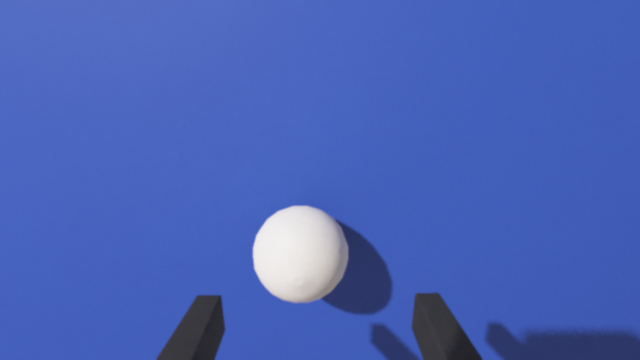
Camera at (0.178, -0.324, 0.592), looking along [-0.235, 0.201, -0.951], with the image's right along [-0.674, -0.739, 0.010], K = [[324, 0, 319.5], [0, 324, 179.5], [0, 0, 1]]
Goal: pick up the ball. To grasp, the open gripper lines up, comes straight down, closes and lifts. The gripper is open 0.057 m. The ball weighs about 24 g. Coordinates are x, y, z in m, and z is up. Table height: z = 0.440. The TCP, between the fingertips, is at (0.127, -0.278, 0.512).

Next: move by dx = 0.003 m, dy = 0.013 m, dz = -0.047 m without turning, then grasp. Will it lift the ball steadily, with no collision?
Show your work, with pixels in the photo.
Open fingertips: (228, 252) and (356, 251)
Their height above the table: 0.025 m
Way in: clear.
The fingers overlap it by 0.018 m from their tips.
Width at the pads: 0.041 m
Once gripped, the pads press on it about 10° from head-on.
Weight: about 24 g
Center of mass: (301, 252), 0.003 m horizontally from the middle of where it's gripped
The pads can hold that.
Answer: Yes
